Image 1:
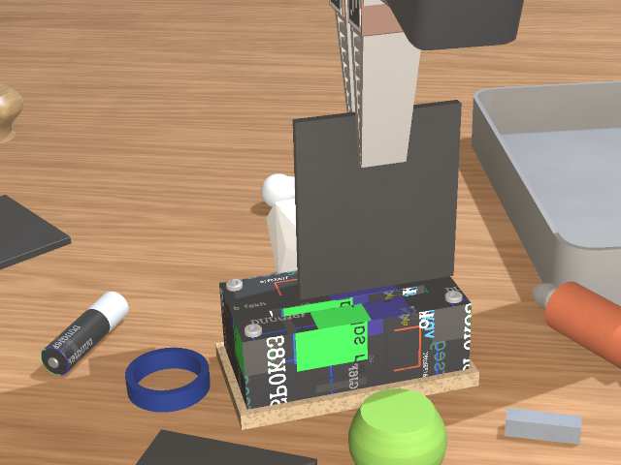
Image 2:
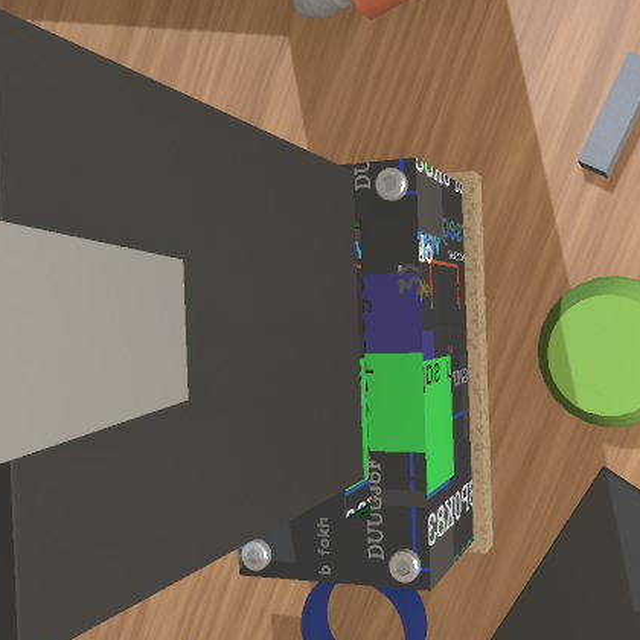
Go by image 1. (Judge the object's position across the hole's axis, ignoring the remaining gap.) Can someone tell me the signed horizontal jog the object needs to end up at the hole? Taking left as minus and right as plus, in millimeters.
-10.7 mm
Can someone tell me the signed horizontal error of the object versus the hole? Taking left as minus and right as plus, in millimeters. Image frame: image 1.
+10.7 mm
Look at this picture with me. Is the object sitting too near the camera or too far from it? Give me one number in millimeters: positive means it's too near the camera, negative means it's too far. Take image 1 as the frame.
+0.7 mm
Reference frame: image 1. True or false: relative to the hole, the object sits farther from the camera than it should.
False
